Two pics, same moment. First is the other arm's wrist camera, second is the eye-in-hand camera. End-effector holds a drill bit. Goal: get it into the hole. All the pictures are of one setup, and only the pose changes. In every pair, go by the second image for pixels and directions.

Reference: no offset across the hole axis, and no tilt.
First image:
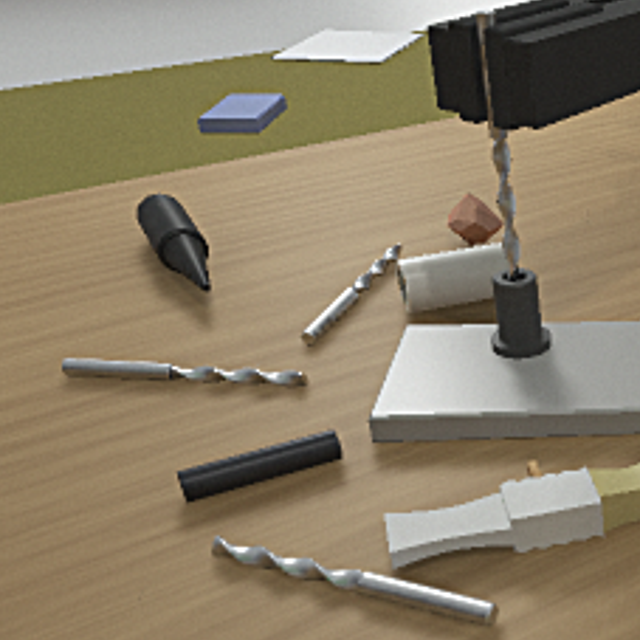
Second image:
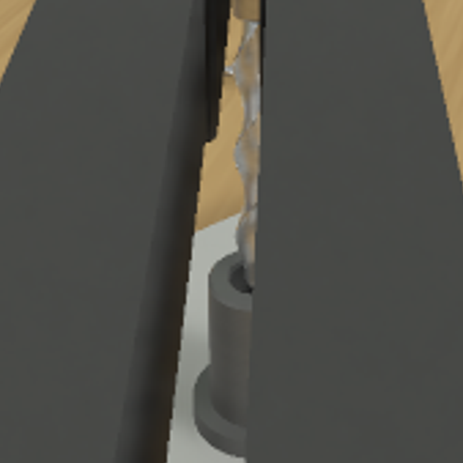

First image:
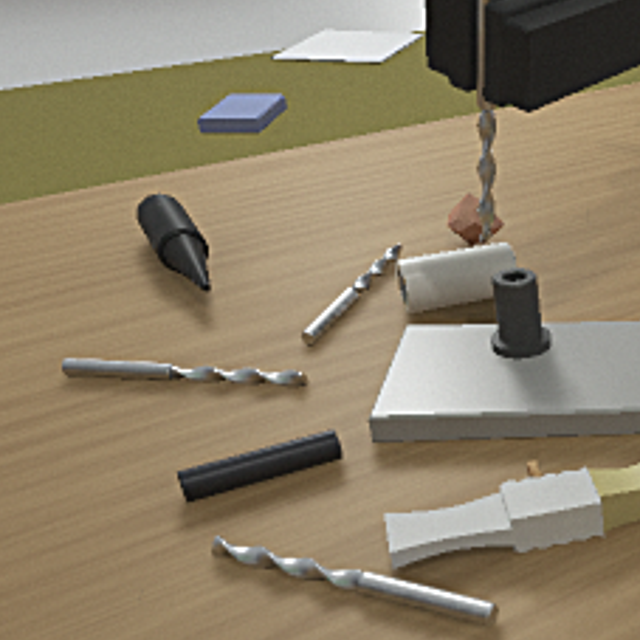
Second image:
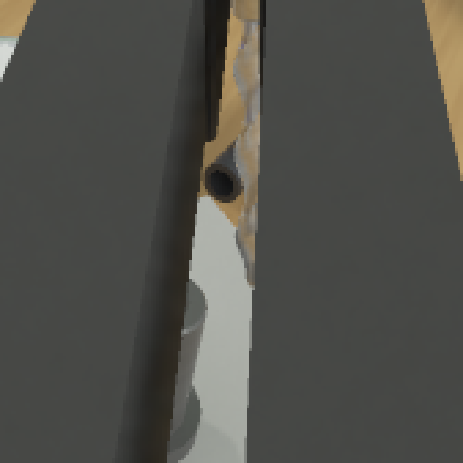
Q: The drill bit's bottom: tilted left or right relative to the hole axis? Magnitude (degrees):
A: Right, 12°
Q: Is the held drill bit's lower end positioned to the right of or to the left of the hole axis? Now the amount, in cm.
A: Right, 0.95 cm
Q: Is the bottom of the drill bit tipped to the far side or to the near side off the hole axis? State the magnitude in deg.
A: Near side, 2°

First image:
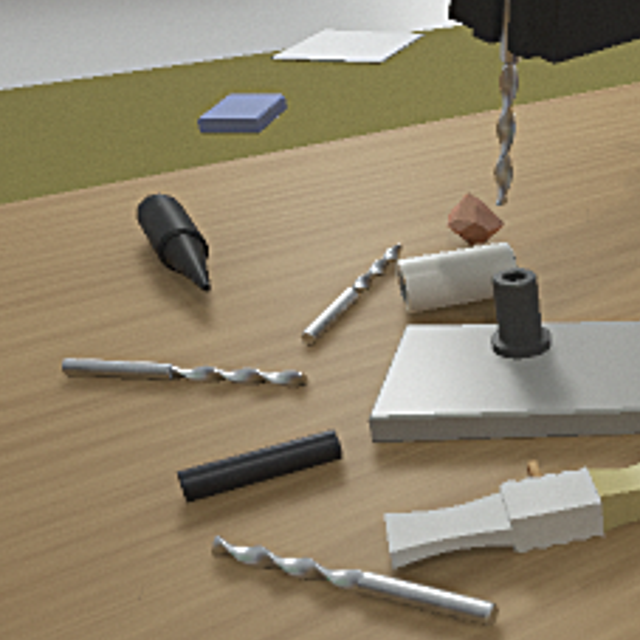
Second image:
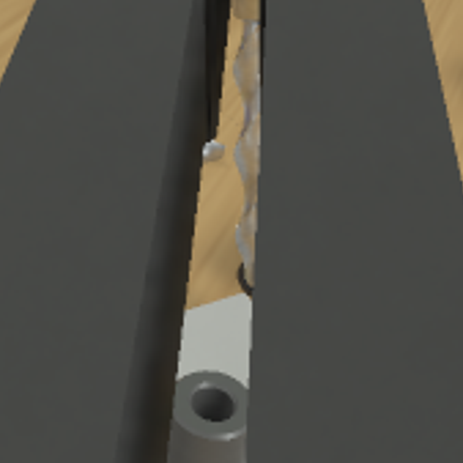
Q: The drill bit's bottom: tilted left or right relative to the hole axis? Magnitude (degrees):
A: Right, 11°
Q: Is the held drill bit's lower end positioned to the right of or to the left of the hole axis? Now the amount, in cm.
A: Right, 0.14 cm
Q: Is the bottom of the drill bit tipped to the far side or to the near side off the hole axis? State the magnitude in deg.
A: Far side, 2°

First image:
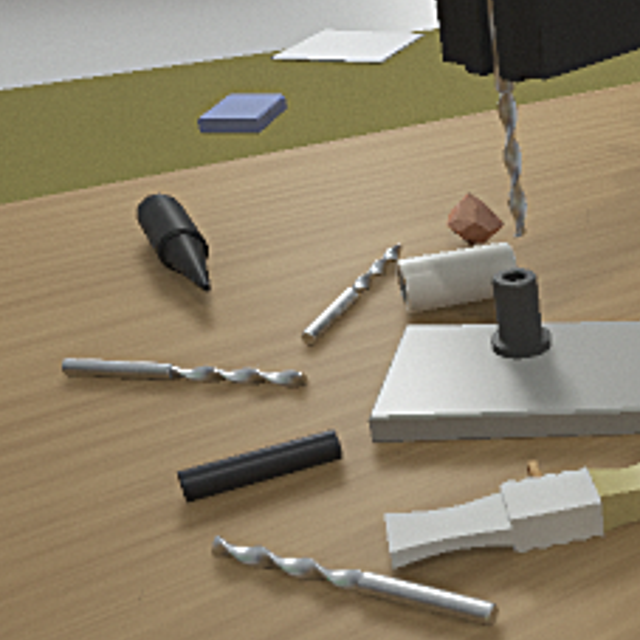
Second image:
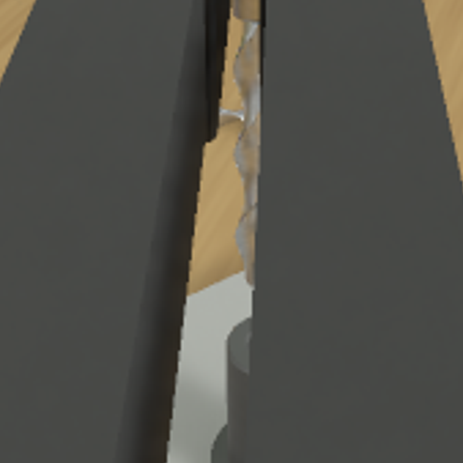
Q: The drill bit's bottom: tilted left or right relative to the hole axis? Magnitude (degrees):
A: 0°
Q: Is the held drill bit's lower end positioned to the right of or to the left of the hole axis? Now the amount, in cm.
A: Left, 0.19 cm
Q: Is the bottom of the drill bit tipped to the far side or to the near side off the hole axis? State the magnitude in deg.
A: 0°

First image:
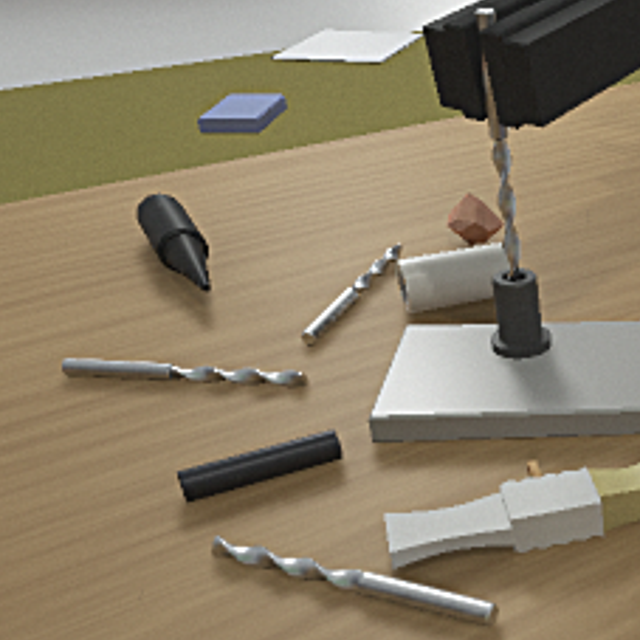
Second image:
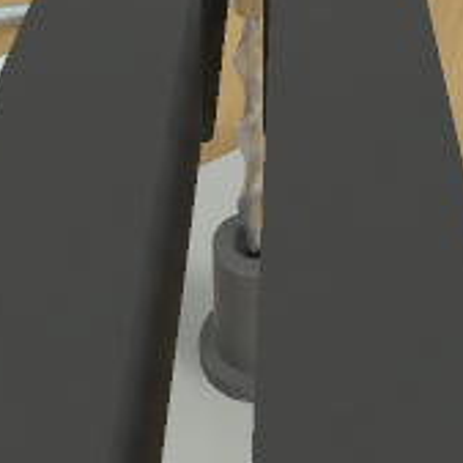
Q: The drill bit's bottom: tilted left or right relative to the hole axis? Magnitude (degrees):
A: 0°
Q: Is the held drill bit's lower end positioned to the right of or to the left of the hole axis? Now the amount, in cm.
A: Left, 0.02 cm
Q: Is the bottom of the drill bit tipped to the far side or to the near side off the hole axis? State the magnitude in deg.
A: 0°

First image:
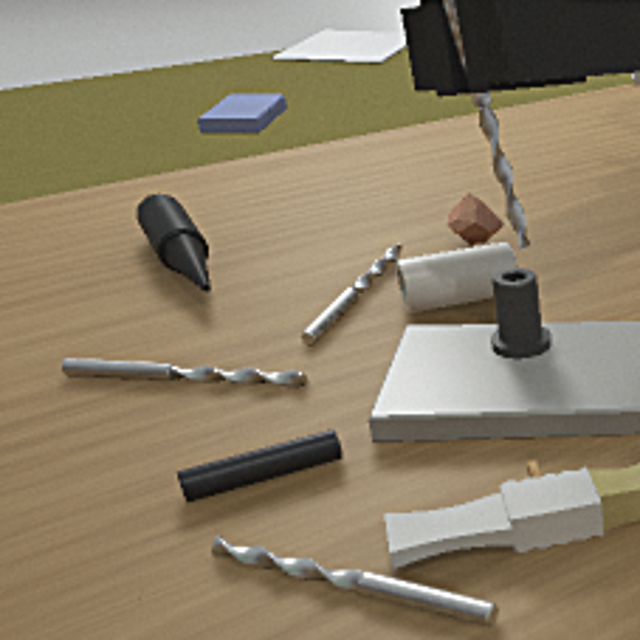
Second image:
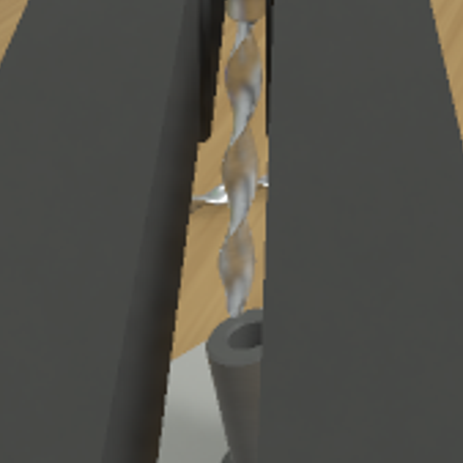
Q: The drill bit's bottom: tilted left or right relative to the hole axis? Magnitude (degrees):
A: Left, 14°
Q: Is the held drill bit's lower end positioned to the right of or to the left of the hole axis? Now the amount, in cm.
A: Left, 0.10 cm
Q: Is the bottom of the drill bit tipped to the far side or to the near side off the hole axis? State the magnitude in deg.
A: Far side, 3°
